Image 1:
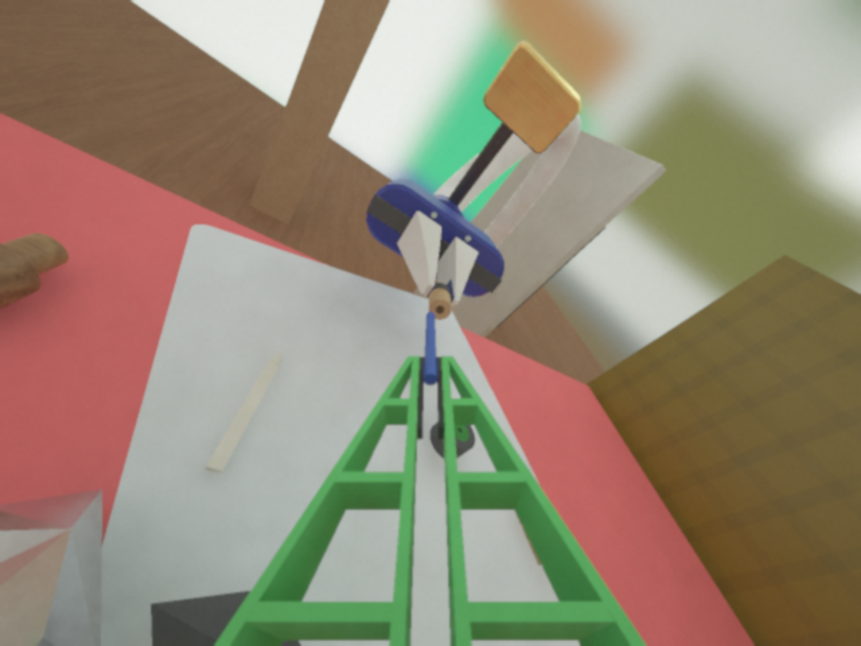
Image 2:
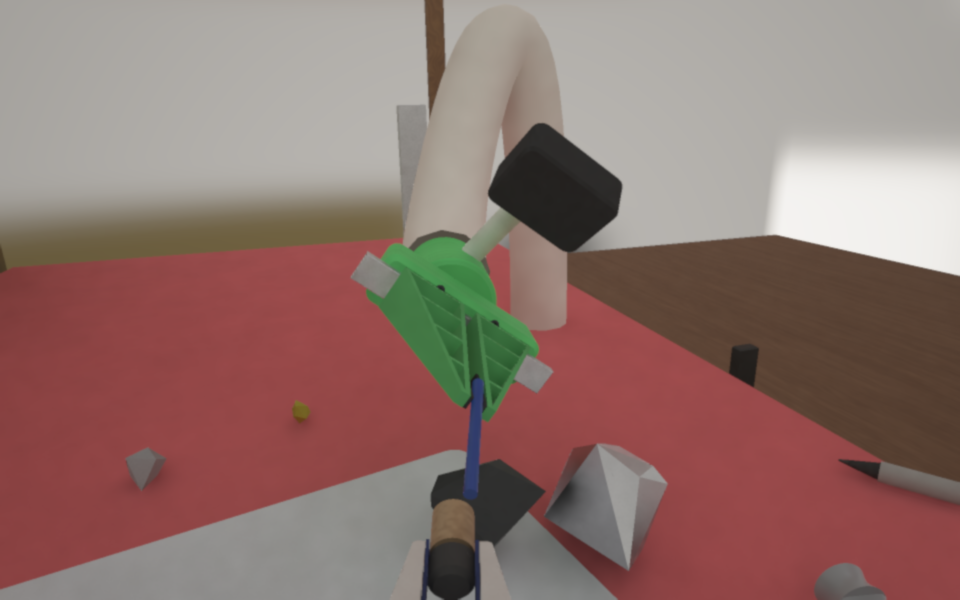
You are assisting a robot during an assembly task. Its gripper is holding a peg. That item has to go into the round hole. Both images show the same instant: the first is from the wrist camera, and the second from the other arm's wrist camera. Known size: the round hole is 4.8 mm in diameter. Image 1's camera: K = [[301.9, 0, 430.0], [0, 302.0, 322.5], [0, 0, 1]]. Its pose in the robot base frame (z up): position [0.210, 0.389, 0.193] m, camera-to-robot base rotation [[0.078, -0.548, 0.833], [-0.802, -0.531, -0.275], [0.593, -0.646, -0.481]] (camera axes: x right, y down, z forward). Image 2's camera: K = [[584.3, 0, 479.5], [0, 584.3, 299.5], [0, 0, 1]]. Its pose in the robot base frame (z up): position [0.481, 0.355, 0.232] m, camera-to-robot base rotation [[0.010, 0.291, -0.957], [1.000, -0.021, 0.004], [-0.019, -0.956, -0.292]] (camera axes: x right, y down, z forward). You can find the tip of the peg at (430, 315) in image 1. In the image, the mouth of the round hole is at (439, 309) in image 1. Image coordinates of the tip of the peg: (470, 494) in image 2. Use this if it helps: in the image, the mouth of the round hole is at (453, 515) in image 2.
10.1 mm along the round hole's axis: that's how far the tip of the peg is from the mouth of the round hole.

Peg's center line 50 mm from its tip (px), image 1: (430, 371)
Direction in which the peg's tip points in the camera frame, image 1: [0.00, -0.38, 0.93]
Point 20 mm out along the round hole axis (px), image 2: (454, 469)
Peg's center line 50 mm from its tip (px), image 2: (477, 391)
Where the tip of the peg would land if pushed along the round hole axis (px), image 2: (470, 519)
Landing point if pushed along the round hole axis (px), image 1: (430, 306)

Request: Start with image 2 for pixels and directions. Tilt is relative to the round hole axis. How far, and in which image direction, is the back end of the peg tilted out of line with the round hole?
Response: 3.4° to the right

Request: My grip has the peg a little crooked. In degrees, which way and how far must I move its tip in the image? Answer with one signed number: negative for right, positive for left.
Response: -3.4°

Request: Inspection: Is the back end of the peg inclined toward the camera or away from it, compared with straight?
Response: The back end is inclined 5.8° toward the camera.

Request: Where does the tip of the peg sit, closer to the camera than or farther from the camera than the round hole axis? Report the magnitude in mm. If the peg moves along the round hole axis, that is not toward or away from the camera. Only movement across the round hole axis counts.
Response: Farther, 1.2 mm

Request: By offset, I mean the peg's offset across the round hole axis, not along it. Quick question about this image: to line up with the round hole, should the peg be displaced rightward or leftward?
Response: It should be displaced leftward.

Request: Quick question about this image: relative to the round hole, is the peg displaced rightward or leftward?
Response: It's displaced rightward.

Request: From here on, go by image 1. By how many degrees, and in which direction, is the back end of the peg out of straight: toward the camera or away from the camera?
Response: 6.7°, toward the camera

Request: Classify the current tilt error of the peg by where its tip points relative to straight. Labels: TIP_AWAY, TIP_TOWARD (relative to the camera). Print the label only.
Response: TIP_AWAY
